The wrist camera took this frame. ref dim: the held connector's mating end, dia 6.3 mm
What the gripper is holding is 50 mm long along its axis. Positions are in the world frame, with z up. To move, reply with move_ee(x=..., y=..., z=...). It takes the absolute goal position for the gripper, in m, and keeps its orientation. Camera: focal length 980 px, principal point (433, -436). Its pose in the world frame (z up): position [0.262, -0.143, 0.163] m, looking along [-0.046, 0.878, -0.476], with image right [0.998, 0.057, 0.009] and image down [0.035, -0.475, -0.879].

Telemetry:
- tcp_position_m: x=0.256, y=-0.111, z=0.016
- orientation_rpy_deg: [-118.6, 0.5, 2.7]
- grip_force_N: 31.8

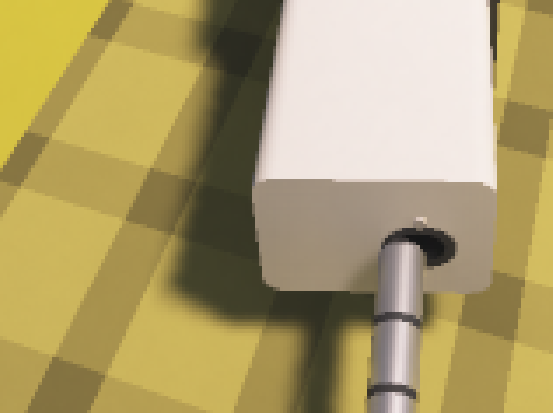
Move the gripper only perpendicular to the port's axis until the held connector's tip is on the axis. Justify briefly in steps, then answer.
Now at x=0.256, y=-0.111, z=0.016
Move by x=0.002, y=0.000, z=0.000
x: 0.256 + 0.002 = 0.258
y: -0.111 + 0.000 = -0.111
z: 0.016 + 0.000 = 0.016
Final answer: move_ee(x=0.258, y=-0.111, z=0.016)

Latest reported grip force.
31.8 N

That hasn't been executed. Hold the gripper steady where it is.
move_ee(x=0.256, y=-0.111, z=0.016)
